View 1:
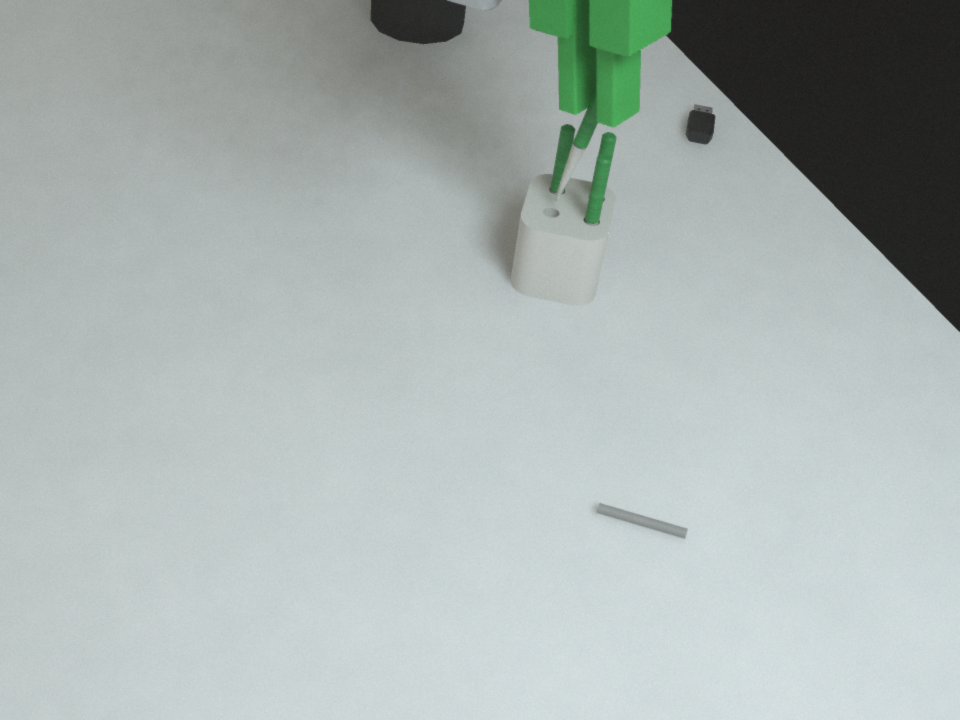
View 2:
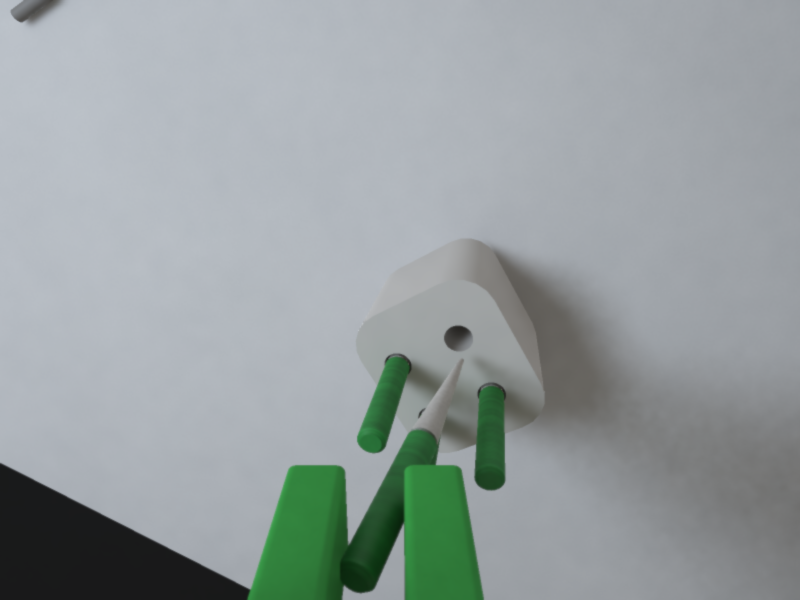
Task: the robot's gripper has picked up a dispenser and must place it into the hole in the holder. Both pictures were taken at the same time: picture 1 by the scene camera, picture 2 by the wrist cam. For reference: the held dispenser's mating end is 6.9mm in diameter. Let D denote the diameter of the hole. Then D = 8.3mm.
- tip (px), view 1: x=556, y=200
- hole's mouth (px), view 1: x=551, y=212
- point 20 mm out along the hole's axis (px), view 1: x=557, y=178
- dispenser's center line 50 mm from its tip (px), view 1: x=590, y=119
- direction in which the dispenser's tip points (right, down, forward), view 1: [-0.28, 0.66, 0.70]
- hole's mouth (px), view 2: x=458, y=338
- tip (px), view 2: x=461, y=360
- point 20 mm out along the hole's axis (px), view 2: x=453, y=374
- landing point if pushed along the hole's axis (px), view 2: x=462, y=352
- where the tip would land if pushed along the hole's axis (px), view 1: x=554, y=208

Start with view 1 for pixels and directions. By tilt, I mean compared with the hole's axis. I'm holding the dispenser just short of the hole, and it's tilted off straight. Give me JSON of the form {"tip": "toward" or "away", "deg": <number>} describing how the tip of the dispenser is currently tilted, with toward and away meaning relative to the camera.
{"tip": "away", "deg": 3}

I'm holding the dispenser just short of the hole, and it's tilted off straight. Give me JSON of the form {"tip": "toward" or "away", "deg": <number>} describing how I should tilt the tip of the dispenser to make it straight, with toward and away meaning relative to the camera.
{"tip": "toward", "deg": 3}

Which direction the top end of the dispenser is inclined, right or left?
It is inclined to the right.

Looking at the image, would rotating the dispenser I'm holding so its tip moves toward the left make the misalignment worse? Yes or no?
Yes

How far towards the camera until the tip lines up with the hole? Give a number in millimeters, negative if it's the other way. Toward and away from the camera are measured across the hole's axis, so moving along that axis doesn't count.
4
